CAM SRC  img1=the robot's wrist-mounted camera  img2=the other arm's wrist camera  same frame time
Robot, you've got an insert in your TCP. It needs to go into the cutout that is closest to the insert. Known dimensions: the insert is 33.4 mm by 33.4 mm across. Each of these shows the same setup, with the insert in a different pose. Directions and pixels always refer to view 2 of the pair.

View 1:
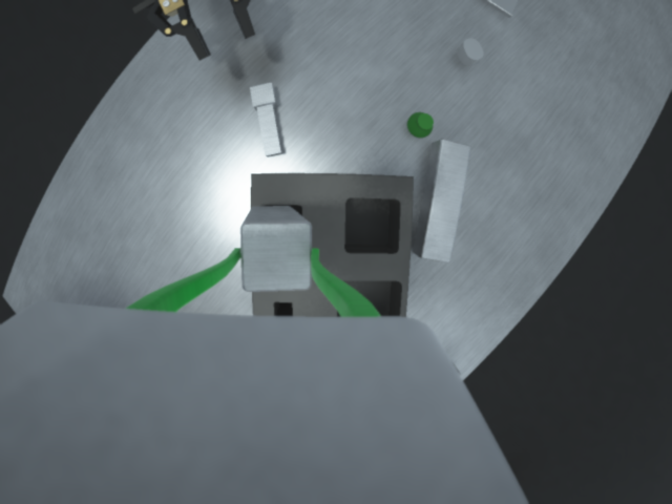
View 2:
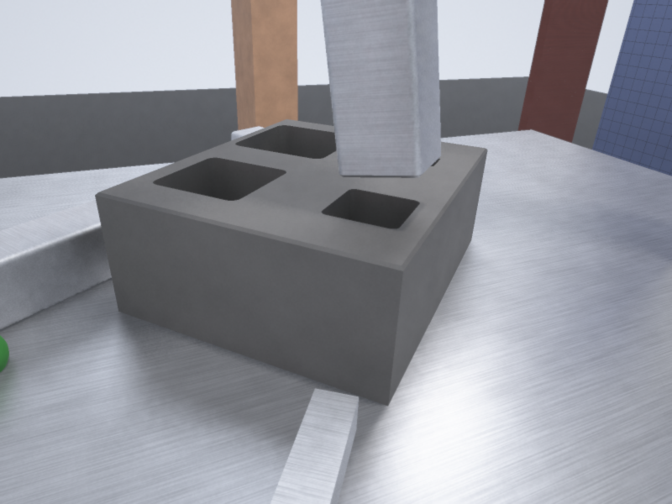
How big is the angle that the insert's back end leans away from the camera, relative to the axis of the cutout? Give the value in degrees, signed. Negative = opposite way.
4
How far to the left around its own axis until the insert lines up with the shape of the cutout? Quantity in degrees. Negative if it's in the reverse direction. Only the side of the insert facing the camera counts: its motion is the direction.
0
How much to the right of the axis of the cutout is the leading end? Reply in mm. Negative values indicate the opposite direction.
6.7
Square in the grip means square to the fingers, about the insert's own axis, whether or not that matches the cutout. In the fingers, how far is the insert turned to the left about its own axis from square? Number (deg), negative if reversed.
0
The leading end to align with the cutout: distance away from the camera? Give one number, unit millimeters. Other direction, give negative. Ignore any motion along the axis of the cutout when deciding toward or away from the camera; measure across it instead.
2.3
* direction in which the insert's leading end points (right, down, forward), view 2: [0.11, 0.92, 0.39]

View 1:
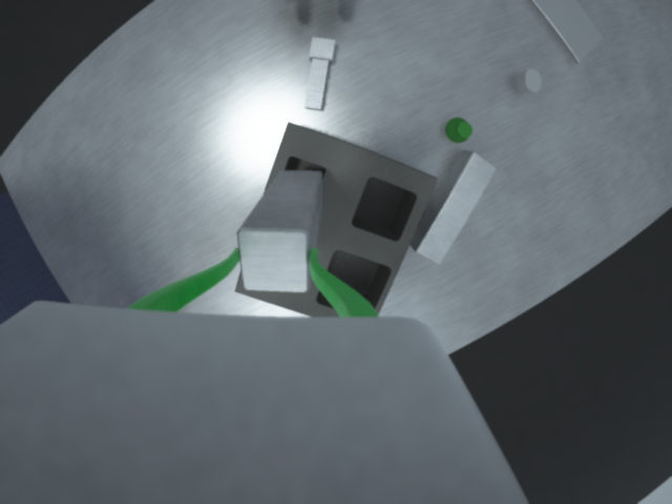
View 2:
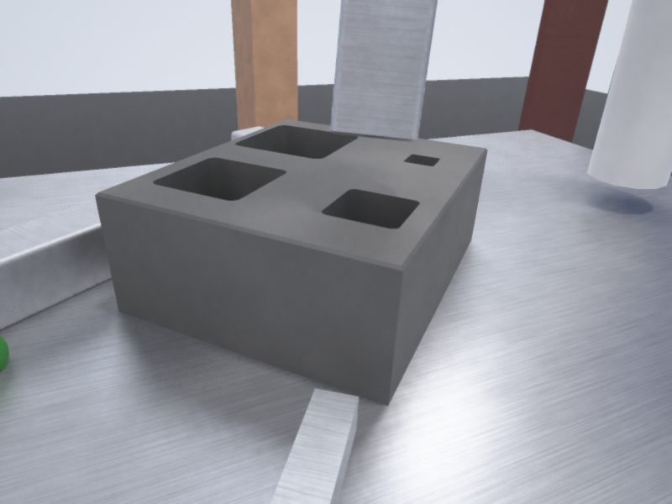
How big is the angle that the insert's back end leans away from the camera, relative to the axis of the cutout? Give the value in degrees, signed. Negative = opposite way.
8
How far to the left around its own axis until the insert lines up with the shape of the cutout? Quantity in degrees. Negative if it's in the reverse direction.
19
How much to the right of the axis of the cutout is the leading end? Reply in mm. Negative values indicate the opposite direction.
-1.3
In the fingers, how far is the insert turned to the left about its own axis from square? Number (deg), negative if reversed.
0
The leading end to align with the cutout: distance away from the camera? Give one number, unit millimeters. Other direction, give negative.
-5.5
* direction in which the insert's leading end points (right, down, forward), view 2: [-0.09, 0.94, 0.34]
